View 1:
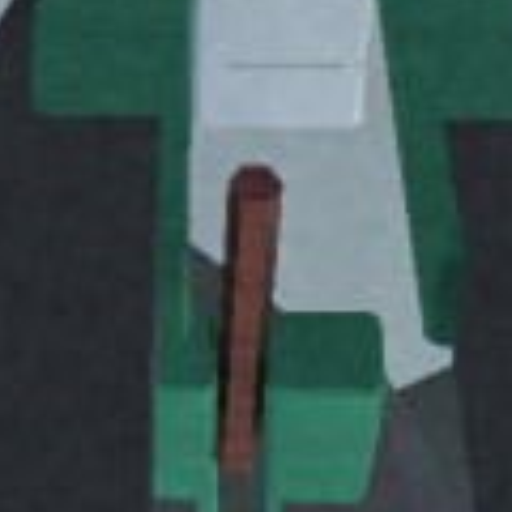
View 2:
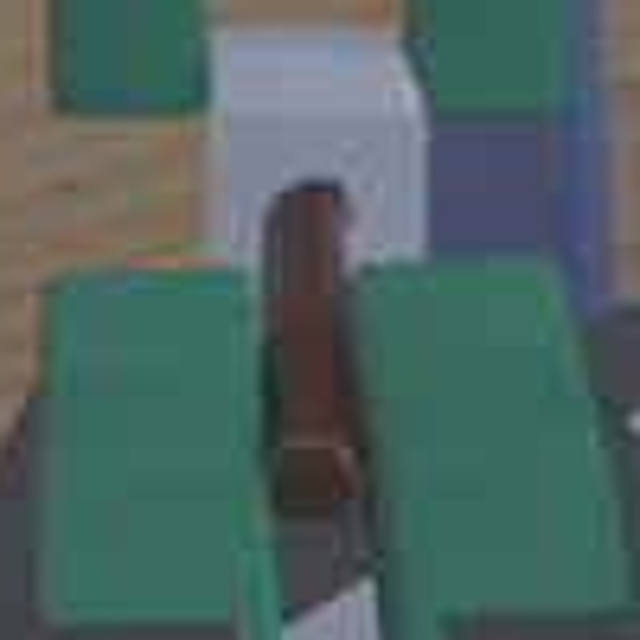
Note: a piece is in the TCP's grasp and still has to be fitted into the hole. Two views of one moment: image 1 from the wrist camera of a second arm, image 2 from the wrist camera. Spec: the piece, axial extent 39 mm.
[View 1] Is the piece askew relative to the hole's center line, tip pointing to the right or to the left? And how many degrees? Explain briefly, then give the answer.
Tip at [255, 180]
30 mm back along its center line: [239, 399]
If it were straight, that would be at [248, 400]
The difference has a component of 9.4 px to the left
At about 10.47 px/mm, that's 9.4 / 10.47 = 0.9 mm
Its back end leans asin(0.9 / 30) = 2° that way, so its tip points to the right
Final answer: 2 degrees right
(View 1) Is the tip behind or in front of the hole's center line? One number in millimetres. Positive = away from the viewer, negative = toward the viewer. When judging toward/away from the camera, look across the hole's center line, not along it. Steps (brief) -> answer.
View 1: tip at [255, 180], hole at [274, 70]
View 2: tip at [301, 219], hole at [317, 213]
Let g be the gap along the axis, d the offset away from view 1's camera, and s the offset to the right in view 1
s ≈ -1.3 mm
In view 1 it looks 9.4 mm out along the axis: 0.73 g - 0.69 d = 9.4
In view 2 it looks 0.2 mm out along the axis: 0.31 g + 0.95 d + 0.09 s = 0.2
Solving: g = 10.1 mm, d = -3.0 mm
Final answer: -3.0
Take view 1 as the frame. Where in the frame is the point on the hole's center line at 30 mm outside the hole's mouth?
[265, 306]
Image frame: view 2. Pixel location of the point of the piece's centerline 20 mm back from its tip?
[305, 337]
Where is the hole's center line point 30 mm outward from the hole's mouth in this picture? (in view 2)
[343, 386]
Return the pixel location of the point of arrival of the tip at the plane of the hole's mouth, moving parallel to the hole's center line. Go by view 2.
[294, 170]
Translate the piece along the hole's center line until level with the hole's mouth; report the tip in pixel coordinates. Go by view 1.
[258, 94]
